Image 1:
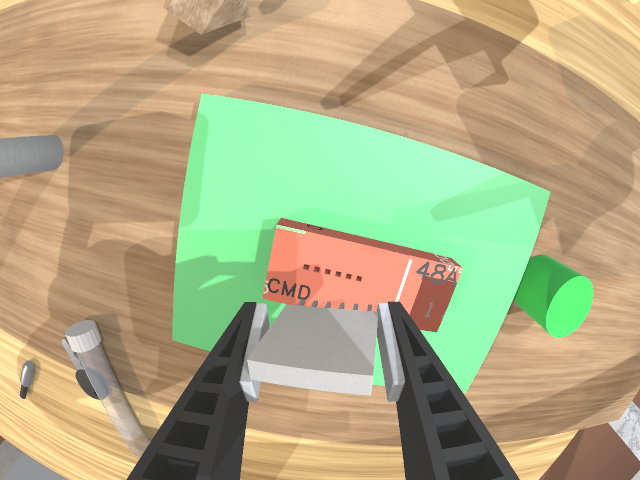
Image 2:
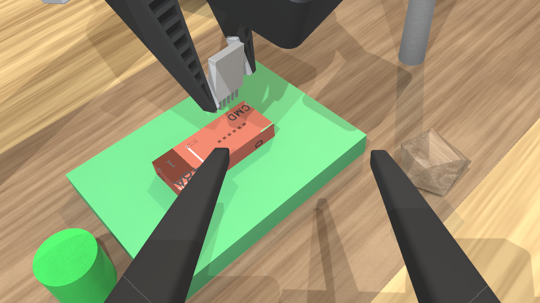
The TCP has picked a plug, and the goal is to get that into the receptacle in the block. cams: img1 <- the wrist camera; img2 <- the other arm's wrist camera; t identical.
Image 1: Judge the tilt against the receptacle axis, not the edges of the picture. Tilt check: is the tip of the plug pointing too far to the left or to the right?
right
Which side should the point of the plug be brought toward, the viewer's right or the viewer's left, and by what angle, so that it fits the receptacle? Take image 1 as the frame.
The viewer's left, 11°
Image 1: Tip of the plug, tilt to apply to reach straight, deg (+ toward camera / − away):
3°
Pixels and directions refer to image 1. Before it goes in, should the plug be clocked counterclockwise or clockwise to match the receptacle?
clockwise
